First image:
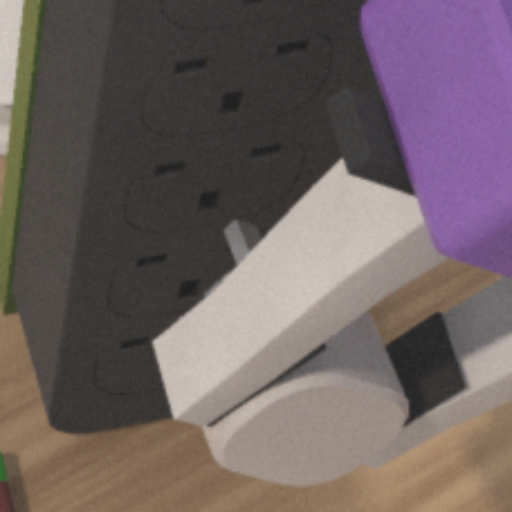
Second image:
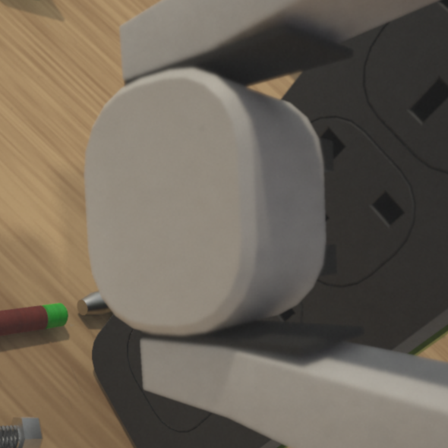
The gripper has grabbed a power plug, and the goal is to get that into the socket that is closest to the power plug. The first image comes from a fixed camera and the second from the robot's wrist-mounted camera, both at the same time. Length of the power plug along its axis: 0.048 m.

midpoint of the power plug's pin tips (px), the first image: x=244, y=263
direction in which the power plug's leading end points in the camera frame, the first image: [-0.23, -0.82, 0.53]
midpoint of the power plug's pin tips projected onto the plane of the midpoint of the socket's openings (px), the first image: x=219, y=184
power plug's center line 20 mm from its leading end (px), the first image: x=272, y=334
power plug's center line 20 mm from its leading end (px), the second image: x=241, y=209
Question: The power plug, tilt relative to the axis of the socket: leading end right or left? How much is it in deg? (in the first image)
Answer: 3° left
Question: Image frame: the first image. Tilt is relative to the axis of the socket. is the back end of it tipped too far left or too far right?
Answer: right
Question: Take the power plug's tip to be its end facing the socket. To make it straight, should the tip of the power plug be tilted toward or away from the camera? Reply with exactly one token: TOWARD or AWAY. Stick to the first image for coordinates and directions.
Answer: TOWARD
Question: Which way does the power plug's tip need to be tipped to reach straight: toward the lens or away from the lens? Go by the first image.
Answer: Toward the lens, by 6°.
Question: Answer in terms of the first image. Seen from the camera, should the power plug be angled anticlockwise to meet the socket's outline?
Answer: Yes
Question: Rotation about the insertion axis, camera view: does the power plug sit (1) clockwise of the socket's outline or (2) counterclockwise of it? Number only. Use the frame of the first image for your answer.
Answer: 1
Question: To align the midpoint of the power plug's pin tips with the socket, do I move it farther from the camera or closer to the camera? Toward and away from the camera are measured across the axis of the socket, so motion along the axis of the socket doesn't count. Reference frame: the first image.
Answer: closer
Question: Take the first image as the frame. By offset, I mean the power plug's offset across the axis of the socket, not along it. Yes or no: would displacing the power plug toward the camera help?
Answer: Yes
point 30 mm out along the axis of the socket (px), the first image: x=249, y=298
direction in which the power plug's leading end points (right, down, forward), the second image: [0.62, -0.07, 0.78]
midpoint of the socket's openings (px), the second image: x=331, y=202
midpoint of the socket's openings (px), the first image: x=213, y=184
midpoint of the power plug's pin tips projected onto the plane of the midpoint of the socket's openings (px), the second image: x=332, y=208
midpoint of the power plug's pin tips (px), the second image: x=287, y=212
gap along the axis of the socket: 20.9 mm
